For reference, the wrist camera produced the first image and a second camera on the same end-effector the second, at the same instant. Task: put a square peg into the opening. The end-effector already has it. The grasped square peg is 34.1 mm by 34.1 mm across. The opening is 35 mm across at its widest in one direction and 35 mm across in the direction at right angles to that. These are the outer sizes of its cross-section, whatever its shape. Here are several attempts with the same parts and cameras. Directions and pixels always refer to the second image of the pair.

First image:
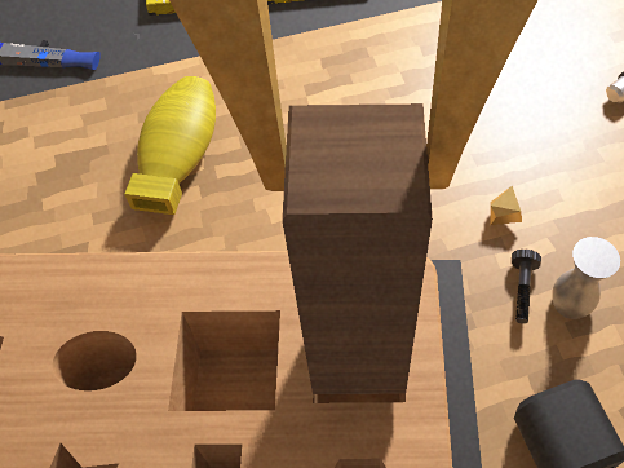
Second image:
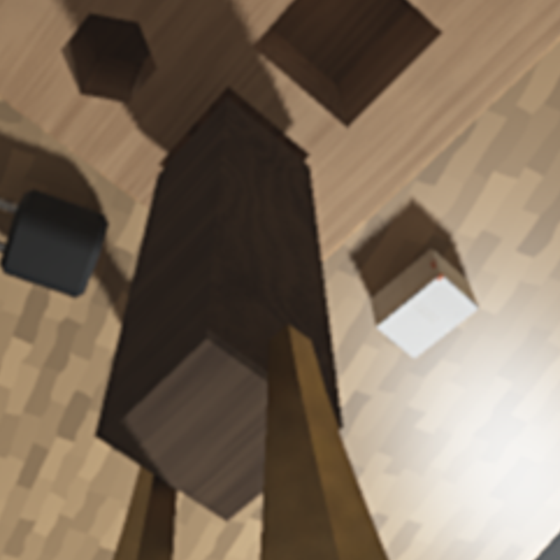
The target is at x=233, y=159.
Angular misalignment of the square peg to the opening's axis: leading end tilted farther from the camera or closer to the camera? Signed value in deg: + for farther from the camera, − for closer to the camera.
0
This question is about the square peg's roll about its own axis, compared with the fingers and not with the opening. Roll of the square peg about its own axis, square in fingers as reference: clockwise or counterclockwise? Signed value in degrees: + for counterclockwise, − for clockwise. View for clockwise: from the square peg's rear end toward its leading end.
0
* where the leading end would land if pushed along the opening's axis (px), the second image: x=233, y=159
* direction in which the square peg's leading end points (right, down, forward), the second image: [0.05, -0.49, 0.87]

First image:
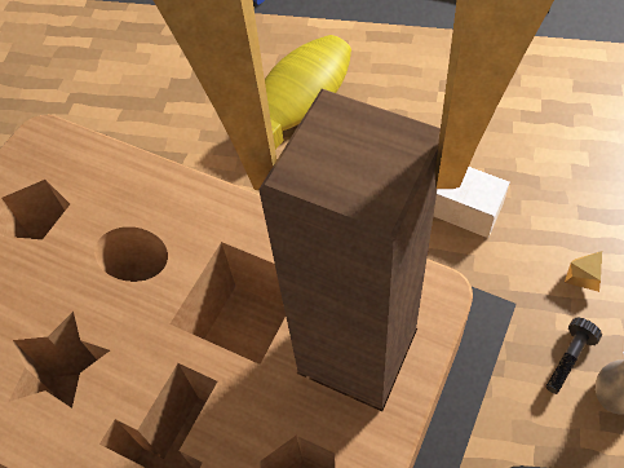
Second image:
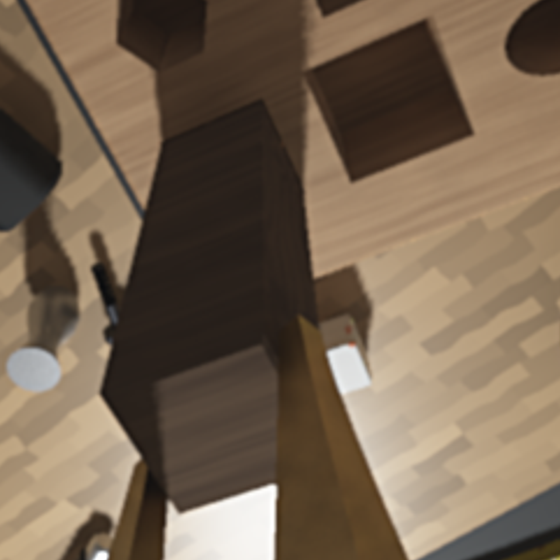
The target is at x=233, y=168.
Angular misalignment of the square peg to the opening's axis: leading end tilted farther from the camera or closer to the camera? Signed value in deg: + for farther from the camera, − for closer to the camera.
0
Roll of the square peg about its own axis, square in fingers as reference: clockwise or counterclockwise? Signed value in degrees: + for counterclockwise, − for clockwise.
-25
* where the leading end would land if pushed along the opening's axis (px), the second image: x=233, y=168
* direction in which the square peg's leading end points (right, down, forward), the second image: [0.05, -0.49, 0.87]

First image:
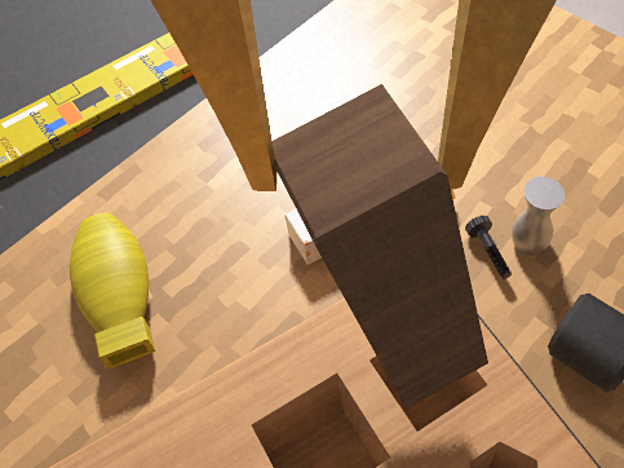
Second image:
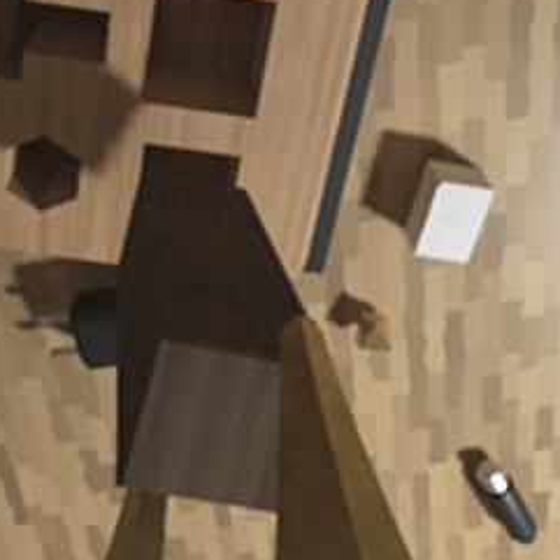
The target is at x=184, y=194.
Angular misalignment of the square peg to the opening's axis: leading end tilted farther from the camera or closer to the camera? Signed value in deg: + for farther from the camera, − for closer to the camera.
10
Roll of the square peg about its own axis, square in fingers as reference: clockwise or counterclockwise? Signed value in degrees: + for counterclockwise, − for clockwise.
25
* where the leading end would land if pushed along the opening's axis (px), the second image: x=184, y=185
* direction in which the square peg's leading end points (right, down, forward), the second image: [-0.09, -0.34, 0.93]

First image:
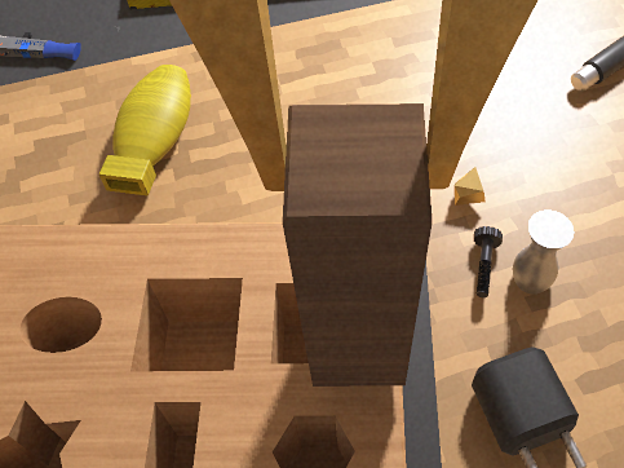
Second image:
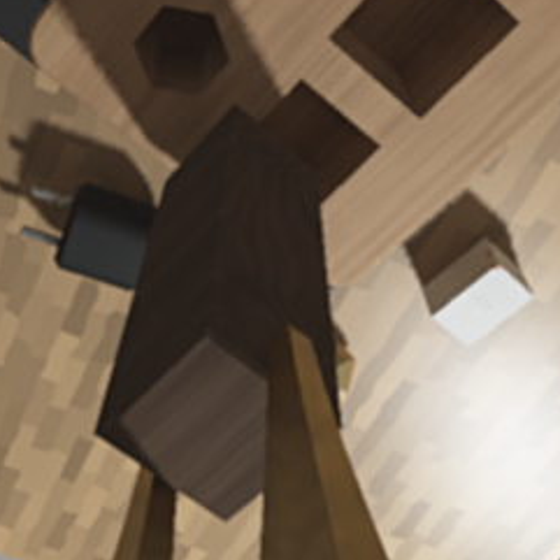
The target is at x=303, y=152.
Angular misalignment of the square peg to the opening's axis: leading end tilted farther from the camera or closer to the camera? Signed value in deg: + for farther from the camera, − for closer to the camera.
2
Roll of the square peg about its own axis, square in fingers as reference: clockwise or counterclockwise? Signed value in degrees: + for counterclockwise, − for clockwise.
0
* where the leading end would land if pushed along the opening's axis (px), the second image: x=240, y=165
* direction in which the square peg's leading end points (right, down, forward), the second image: [0.07, -0.48, 0.88]

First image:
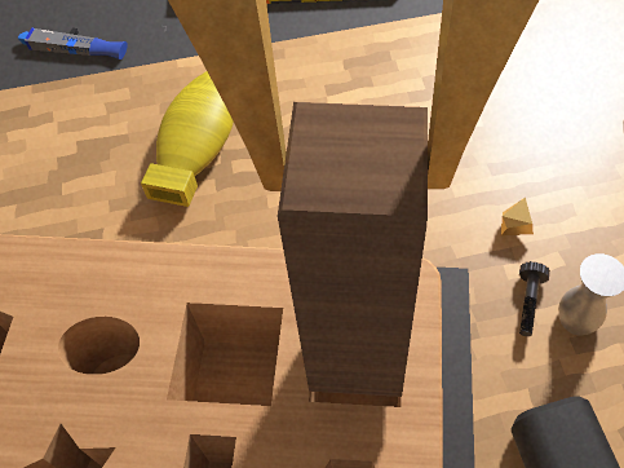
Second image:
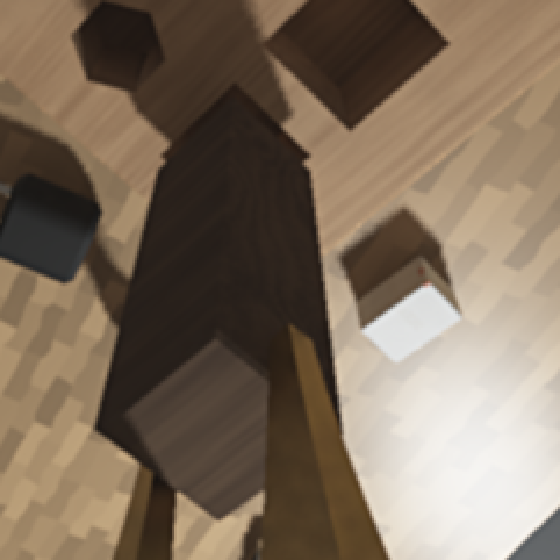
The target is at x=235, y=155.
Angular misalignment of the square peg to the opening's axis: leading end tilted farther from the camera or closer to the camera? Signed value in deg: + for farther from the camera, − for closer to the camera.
0
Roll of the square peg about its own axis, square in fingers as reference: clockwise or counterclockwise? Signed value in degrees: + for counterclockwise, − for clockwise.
-4
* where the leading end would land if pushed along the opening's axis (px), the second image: x=234, y=156
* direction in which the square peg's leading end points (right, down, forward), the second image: [0.05, -0.49, 0.87]
